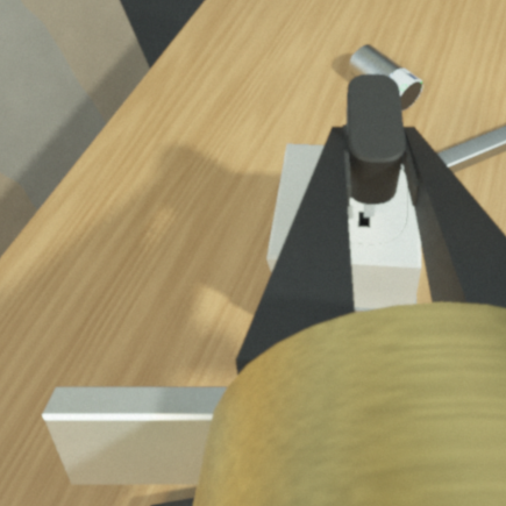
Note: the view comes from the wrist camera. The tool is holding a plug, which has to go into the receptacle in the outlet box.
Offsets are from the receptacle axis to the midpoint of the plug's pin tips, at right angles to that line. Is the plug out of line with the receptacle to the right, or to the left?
right

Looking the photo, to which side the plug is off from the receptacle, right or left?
Right

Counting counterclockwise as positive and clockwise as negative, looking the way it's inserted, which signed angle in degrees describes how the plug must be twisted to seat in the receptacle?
-5°

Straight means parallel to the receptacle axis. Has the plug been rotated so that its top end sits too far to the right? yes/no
yes

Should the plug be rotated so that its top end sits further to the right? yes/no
no

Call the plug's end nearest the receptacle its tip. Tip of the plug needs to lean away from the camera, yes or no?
No

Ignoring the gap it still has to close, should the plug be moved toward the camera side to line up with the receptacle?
No
